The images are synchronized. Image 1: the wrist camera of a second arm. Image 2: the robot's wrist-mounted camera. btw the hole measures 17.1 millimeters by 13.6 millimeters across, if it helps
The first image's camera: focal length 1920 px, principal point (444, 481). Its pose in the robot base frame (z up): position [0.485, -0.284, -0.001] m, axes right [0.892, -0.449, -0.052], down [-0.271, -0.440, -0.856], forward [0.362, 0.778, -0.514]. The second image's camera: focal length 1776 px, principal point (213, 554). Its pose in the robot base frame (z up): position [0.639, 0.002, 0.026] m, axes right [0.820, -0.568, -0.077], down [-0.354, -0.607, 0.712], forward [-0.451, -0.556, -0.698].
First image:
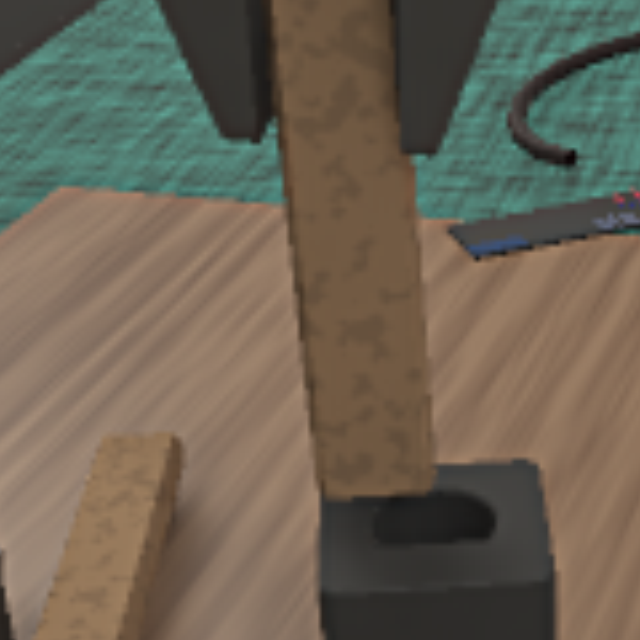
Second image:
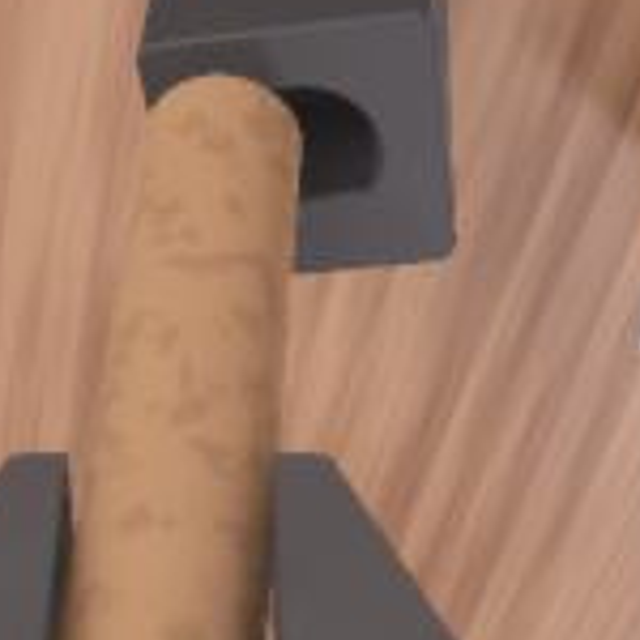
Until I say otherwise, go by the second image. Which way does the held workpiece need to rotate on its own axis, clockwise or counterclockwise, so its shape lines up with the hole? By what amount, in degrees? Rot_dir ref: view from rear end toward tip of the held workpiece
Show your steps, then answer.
Across its tip, its midline runs from (146, 151) to (299, 135)
Matched to the hole, that would run from (146, 151) to (299, 134)
So it's rolled about 0°
So: 0°
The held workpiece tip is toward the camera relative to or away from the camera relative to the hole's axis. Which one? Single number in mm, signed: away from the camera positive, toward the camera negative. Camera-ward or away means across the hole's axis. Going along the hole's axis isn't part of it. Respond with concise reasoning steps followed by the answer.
The second image: tip at (222, 143), hole at (301, 159)
The first image: tip at (375, 476), hole at (432, 521)
Let g be the gap along the axis, d the offset away from the second image's camera, and s the offset to the right in the second image
s ≈ -8.5 mm
In the second image it looks -1.1 mm out along the axis: 0.54 g + 0.84 d + 0.03 s = -1.1
In the first image it looks 6.7 mm out along the axis: 0.85 g - 0.52 d - 0.13 s = 6.7
Solving: g = 4.3 mm, d = -3.8 mm
So: -3.8
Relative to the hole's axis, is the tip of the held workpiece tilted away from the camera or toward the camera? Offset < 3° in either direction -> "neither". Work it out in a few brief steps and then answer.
If it were straight, the held workpiece would be seen about 33° from end-on
It's seen about 35° from end-on
Its rear end leans 35 - 33 = 2° away from the camera, so its tip points toward the camera
So: neither
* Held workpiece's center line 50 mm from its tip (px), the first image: (344, 135)
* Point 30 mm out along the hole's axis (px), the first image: (419, 322)
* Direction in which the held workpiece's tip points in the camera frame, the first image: [0.06, 0.83, 0.55]
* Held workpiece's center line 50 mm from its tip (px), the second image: (181, 486)
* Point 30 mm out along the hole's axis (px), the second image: (288, 332)
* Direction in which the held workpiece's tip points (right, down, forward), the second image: [0.07, -0.74, 0.66]
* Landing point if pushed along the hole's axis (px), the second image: (225, 121)
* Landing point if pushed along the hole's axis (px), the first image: (378, 503)
